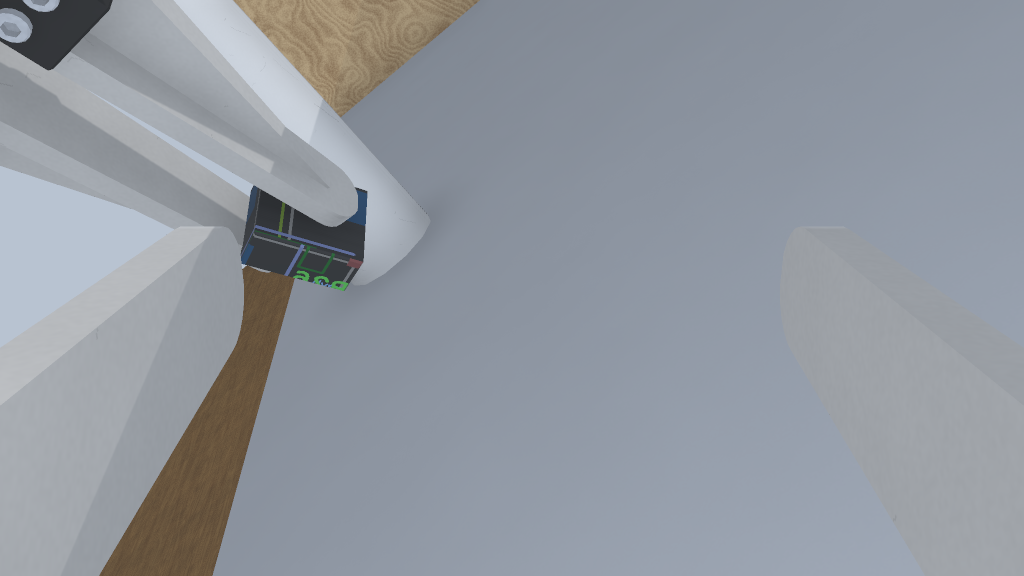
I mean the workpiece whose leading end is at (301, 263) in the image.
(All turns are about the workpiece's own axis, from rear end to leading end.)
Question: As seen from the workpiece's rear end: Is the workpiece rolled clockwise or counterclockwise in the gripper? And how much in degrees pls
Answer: 21° clockwise

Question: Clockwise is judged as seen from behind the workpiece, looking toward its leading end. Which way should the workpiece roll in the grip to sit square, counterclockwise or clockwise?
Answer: counterclockwise
